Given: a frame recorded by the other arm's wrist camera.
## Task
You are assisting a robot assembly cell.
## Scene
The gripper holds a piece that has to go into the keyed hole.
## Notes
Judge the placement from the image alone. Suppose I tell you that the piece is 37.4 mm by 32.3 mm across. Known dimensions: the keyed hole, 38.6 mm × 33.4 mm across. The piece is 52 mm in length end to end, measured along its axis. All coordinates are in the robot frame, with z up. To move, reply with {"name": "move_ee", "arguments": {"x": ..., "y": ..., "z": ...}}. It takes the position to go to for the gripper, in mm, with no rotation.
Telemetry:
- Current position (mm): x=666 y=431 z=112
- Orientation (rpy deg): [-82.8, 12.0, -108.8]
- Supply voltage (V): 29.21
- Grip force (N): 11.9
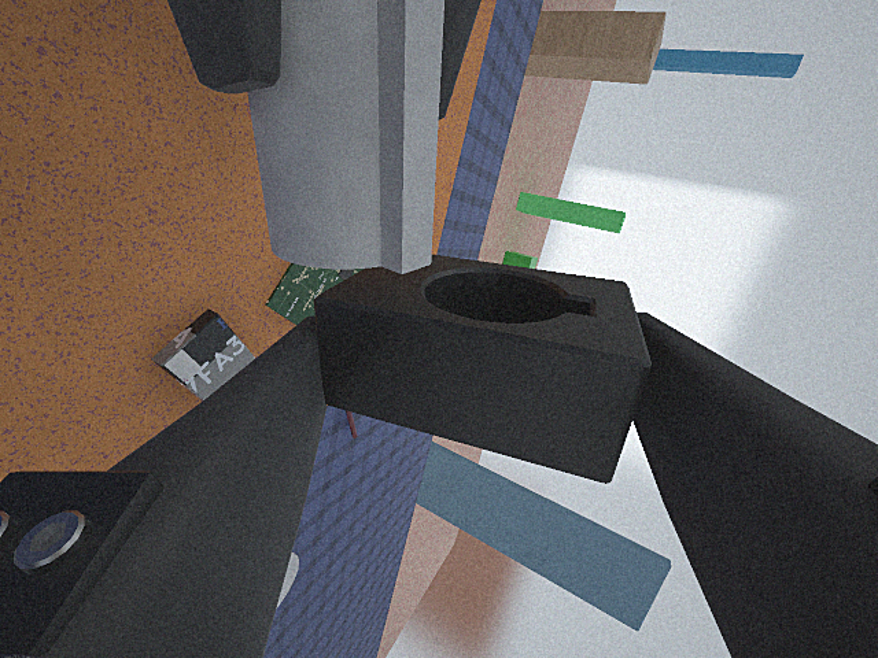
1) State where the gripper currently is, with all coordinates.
x=666 y=431 z=112
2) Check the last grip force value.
11.9 N
